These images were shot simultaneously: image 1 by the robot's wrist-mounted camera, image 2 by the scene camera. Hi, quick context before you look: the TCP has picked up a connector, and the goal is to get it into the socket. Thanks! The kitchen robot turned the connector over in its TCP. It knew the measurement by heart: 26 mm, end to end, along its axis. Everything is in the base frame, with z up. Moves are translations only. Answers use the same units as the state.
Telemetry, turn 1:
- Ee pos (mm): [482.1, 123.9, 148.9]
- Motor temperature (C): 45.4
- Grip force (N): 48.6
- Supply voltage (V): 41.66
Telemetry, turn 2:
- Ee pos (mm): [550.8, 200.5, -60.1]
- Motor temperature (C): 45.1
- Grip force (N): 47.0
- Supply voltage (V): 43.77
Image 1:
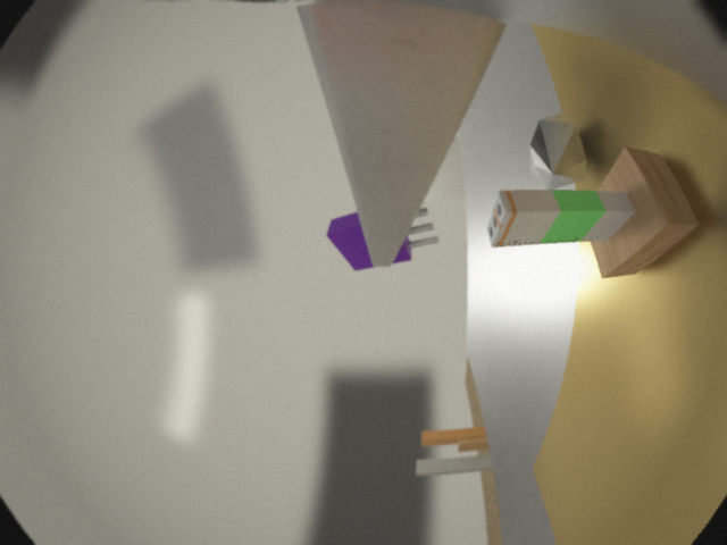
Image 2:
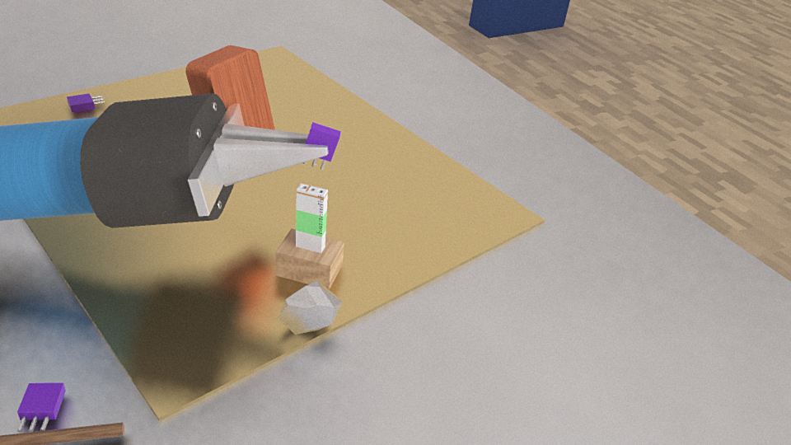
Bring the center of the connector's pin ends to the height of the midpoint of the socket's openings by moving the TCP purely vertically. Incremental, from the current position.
[0.0, 0.0, -16.0]
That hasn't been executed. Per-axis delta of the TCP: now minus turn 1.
[68.7, 76.6, -209.0]
